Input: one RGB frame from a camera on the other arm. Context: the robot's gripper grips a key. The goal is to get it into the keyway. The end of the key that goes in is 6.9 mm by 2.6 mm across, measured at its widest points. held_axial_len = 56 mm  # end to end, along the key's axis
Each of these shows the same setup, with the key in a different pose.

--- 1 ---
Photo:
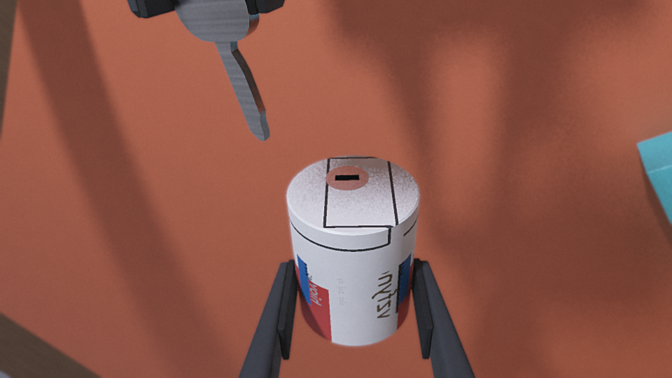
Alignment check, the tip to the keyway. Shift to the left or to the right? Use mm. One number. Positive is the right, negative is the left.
23
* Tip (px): x=264, y=138

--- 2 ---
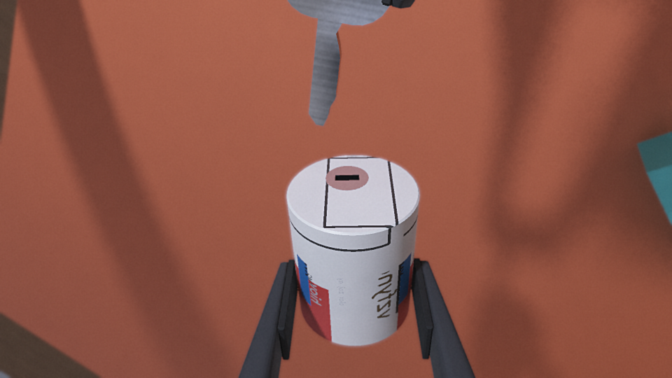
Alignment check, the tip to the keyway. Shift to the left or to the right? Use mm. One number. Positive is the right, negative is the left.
7
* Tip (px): x=320, y=123

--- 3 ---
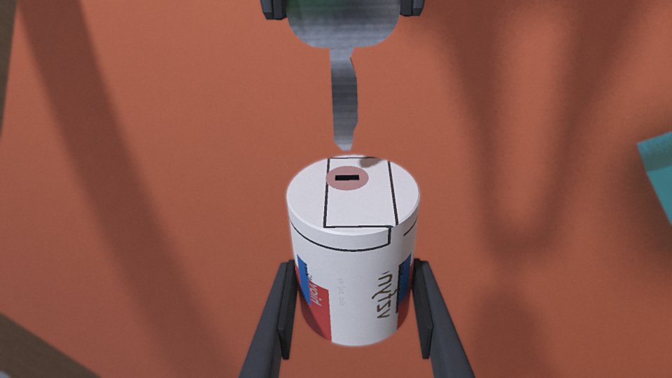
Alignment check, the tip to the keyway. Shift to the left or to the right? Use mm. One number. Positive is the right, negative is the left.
0
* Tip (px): x=346, y=147

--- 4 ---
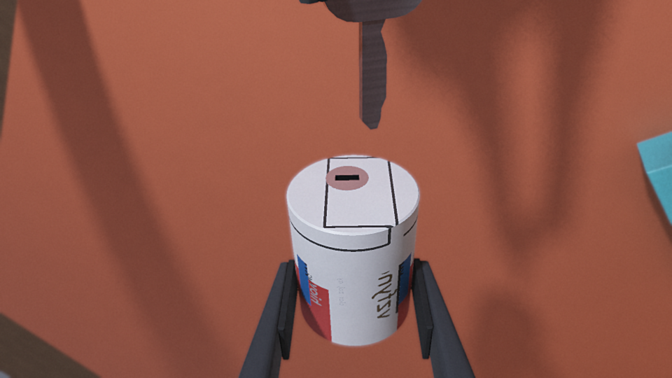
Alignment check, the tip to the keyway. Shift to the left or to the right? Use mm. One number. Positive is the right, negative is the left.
-7
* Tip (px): x=372, y=127
